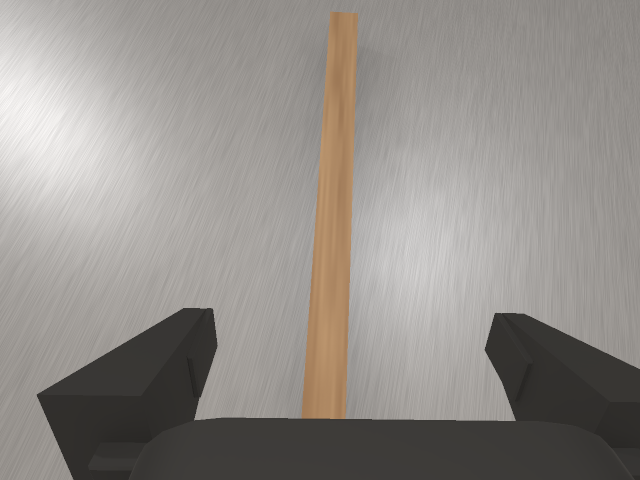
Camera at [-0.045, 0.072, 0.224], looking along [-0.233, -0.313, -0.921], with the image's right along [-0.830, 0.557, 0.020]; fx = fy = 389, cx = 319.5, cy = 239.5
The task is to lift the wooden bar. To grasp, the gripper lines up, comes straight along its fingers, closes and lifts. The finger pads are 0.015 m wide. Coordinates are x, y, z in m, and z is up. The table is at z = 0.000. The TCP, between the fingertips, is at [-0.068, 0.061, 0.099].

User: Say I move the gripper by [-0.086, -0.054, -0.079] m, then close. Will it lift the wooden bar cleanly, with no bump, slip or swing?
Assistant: No
